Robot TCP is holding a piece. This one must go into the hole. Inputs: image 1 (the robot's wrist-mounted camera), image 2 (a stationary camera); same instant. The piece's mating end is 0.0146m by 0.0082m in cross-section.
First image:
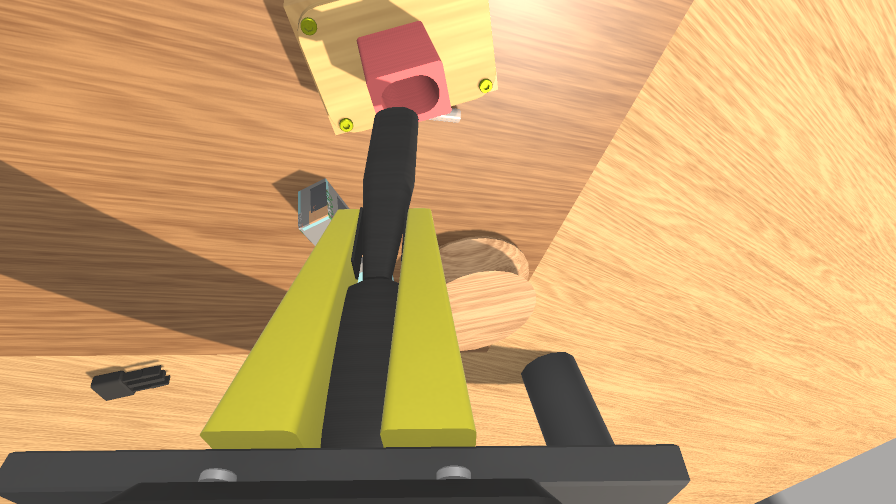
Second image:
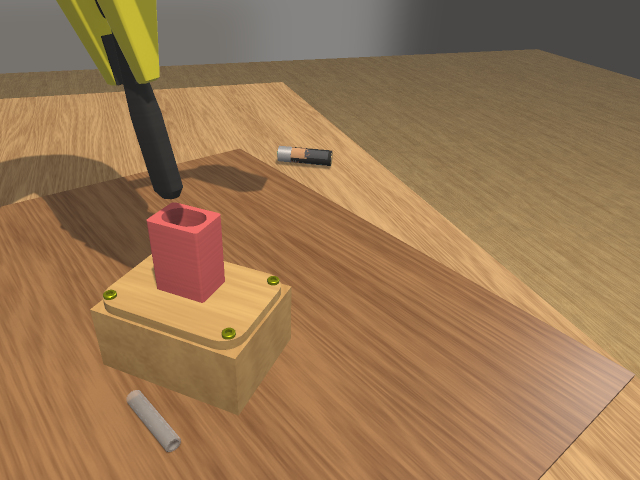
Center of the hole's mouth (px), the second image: (184, 217)
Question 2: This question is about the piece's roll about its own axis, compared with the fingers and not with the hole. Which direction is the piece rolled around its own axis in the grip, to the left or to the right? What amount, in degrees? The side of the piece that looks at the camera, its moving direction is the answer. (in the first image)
Left, 2°
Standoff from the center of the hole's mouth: 8.6 mm
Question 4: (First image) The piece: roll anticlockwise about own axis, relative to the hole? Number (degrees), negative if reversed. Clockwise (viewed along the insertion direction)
-7
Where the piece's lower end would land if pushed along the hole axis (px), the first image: (393, 101)
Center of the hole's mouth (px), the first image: (410, 97)
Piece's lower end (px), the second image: (171, 196)
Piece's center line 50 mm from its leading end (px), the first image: (384, 215)
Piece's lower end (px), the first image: (397, 113)
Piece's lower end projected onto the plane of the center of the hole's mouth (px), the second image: (173, 213)
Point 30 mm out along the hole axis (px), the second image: (177, 153)
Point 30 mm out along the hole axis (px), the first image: (426, 143)
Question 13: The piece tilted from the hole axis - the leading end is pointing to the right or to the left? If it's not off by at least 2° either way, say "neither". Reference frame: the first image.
Right
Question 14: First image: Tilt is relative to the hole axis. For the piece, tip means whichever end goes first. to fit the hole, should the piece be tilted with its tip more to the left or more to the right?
left
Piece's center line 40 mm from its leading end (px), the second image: (143, 105)
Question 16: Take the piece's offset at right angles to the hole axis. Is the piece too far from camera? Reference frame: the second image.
Yes
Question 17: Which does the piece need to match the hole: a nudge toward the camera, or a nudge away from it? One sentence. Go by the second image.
It needs a nudge toward the camera.
